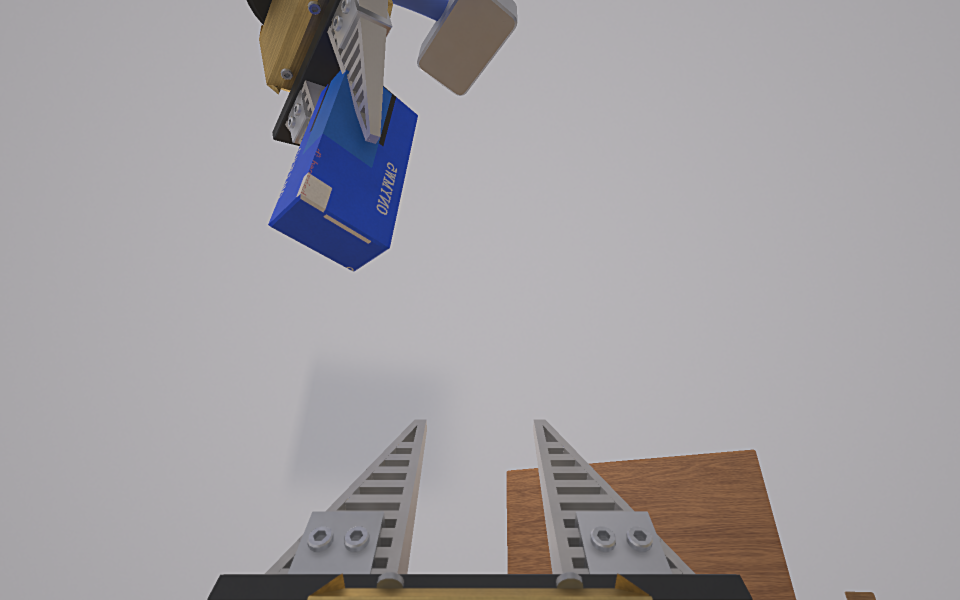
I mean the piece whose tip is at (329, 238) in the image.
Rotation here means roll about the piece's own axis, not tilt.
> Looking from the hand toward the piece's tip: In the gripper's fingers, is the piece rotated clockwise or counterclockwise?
Counterclockwise
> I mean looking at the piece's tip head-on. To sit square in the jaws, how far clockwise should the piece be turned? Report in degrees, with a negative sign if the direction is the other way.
-10
